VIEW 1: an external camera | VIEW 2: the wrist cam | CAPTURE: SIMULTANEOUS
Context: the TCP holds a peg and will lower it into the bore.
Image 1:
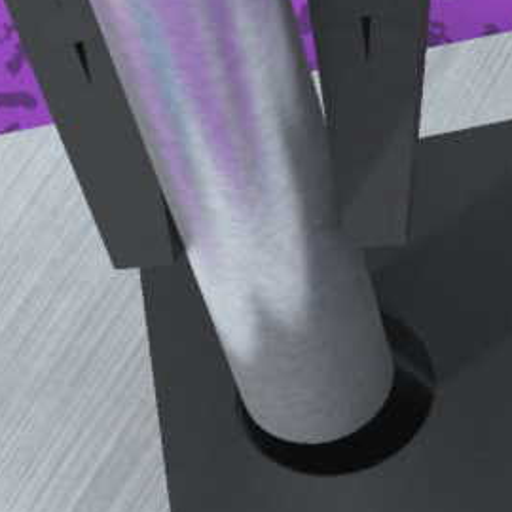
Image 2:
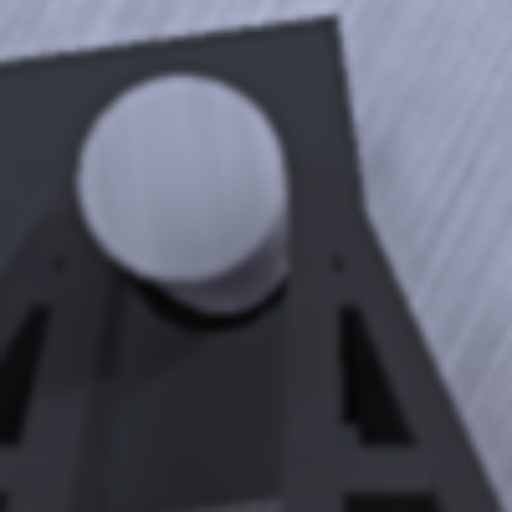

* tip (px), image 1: (317,376)
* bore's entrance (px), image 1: (337,386)
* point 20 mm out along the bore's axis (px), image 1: (293,250)
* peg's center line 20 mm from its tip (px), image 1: (271,238)
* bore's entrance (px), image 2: (209,244)
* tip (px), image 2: (222,242)
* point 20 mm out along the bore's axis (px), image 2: (196,227)
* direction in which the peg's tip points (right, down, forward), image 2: [0.00, 0.19, 0.98]
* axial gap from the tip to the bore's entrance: 1.9 mm
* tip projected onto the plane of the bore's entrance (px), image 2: (223,244)
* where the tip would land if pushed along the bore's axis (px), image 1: (321,388)
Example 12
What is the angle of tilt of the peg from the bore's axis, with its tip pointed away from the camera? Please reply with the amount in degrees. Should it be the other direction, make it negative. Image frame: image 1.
0
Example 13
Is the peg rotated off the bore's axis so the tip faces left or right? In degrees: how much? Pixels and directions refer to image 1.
0°
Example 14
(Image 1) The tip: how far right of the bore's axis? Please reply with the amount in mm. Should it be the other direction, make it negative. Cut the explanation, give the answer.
-1.3
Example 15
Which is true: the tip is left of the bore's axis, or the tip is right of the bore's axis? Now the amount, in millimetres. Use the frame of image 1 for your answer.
1.3 mm left
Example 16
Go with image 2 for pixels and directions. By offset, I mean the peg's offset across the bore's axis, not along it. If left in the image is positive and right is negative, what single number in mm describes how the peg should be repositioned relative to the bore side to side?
+1.3 mm
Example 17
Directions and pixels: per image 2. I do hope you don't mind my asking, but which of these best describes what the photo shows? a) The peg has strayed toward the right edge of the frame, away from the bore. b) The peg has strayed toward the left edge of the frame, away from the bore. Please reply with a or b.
a
